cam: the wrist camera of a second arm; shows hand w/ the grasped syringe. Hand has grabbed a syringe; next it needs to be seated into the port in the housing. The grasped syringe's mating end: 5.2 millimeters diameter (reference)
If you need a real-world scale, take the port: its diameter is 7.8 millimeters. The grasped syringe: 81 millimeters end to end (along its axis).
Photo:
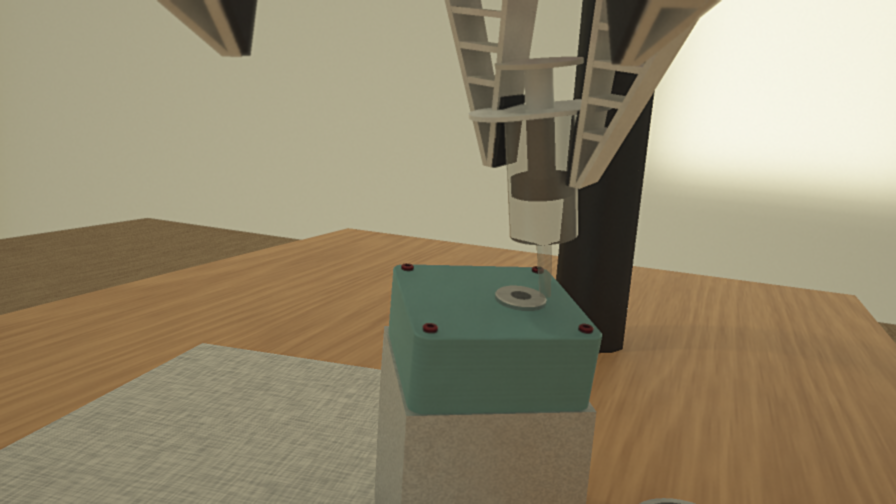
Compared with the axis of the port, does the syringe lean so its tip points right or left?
right
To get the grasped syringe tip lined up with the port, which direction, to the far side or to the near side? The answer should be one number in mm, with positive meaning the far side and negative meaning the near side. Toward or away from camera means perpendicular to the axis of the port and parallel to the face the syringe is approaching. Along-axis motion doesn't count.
4
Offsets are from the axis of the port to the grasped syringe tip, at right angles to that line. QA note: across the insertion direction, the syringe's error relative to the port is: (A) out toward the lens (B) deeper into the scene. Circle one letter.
A
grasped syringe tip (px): [545, 295]
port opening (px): [520, 295]
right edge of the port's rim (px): [531, 297]
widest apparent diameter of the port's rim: 21 px
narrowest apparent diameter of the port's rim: 8 px
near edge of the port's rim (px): [520, 299]
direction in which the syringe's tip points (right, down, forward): [0.08, 0.94, 0.32]
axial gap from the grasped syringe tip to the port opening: 3 mm
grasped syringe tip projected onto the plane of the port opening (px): [544, 303]
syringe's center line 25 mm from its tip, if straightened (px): [555, 229]
